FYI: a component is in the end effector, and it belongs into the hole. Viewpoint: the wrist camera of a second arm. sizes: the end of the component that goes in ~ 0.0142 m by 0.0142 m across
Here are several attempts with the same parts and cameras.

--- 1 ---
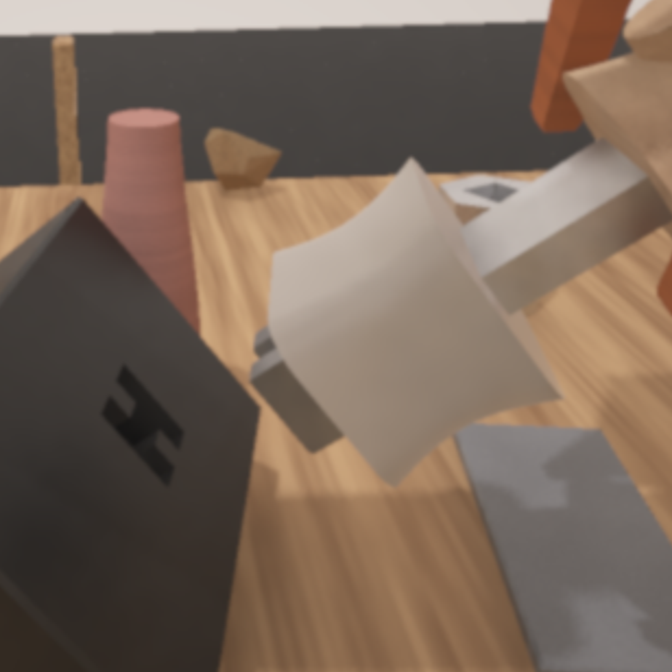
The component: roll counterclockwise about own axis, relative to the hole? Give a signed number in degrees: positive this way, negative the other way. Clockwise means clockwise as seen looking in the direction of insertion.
1
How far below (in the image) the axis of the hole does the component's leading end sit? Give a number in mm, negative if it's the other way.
6.4
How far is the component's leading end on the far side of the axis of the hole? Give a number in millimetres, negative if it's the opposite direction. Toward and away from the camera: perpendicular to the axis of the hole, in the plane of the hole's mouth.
2.6
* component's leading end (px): (280, 393)
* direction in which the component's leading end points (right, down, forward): [-0.75, 0.52, 0.41]

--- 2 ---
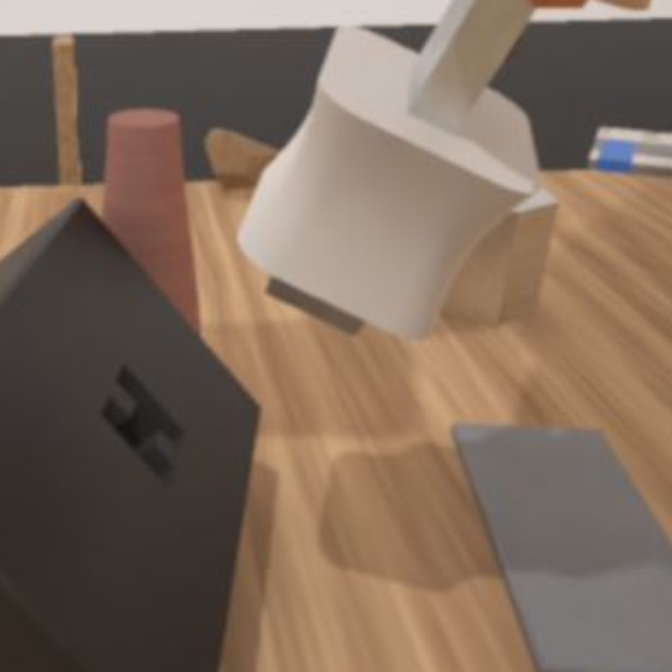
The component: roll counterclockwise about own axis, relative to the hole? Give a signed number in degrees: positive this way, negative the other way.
0
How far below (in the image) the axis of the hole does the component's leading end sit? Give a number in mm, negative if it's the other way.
-3.2
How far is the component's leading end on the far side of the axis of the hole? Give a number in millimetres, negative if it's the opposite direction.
11.1
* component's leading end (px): (314, 291)
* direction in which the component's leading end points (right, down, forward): [-0.34, 0.72, 0.61]

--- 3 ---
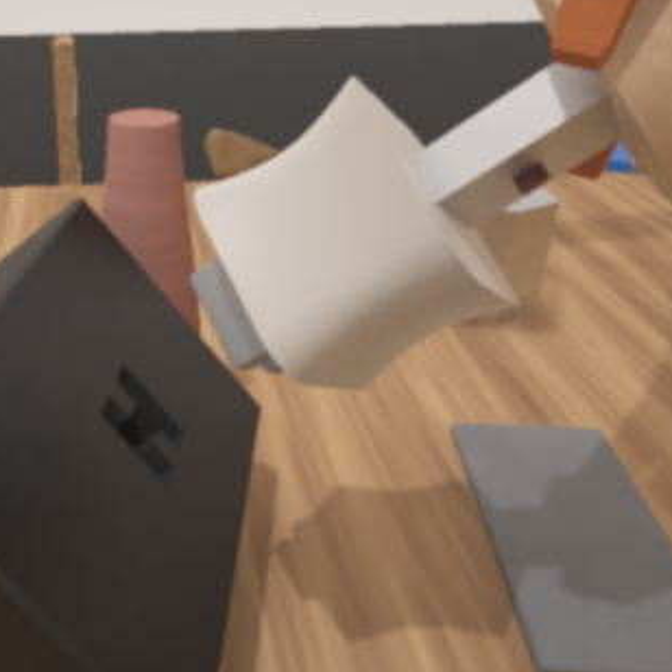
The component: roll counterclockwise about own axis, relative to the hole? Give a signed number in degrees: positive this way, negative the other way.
-37
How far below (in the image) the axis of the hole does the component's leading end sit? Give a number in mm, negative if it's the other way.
-4.8
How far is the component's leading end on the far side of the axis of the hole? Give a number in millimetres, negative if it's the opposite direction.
-2.5
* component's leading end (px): (233, 327)
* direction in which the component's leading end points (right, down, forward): [-0.75, 0.50, 0.44]

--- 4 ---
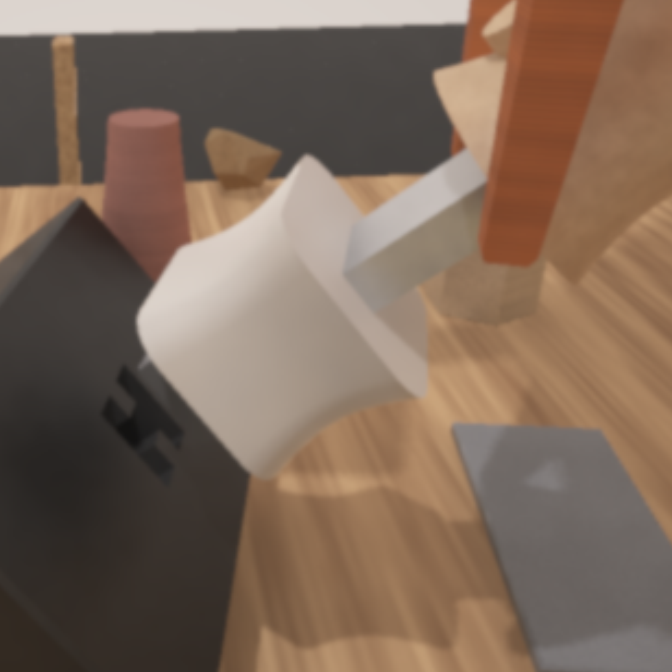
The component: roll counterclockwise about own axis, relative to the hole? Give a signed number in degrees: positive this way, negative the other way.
-3
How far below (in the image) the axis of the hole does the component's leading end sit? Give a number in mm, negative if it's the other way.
-2.2
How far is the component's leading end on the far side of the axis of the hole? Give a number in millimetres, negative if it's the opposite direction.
-0.7
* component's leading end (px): (179, 384)
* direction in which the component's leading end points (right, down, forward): [-0.71, 0.50, 0.49]

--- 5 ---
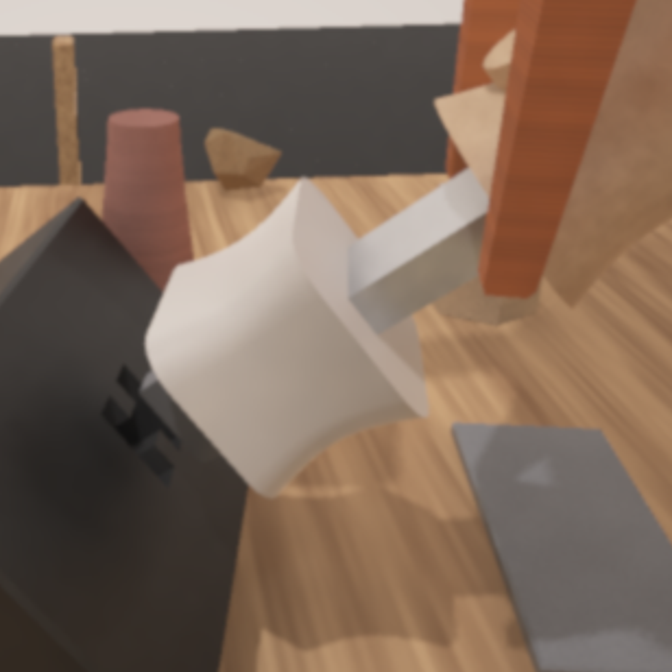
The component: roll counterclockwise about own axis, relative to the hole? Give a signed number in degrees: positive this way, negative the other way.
0
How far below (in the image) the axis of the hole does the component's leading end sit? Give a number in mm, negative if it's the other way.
0.0
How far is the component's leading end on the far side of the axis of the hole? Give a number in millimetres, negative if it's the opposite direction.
0.0
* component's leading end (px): (177, 403)
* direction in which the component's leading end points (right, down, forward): [-0.74, 0.51, 0.45]

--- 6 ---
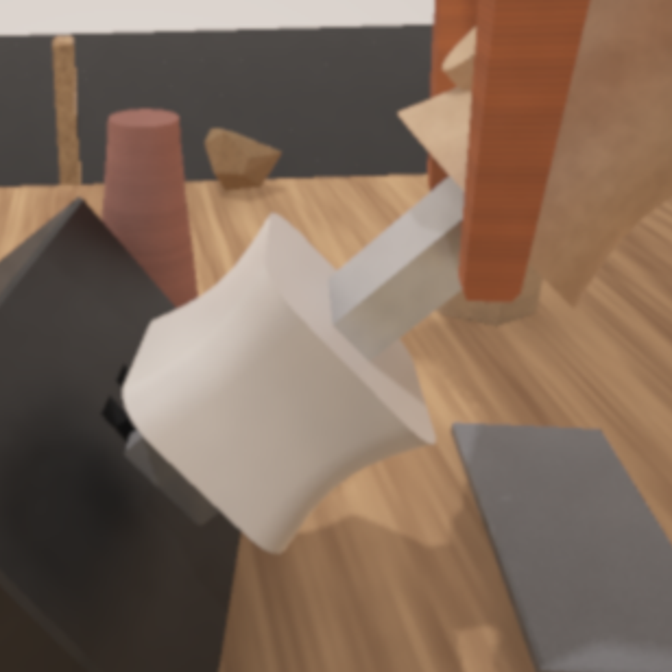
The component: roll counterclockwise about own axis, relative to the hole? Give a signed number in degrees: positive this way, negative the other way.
-3
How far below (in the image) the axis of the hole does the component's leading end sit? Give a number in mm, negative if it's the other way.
6.6
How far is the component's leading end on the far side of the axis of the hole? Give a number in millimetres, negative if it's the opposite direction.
-10.1
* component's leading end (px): (167, 464)
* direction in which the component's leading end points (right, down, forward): [-0.68, 0.62, 0.38]
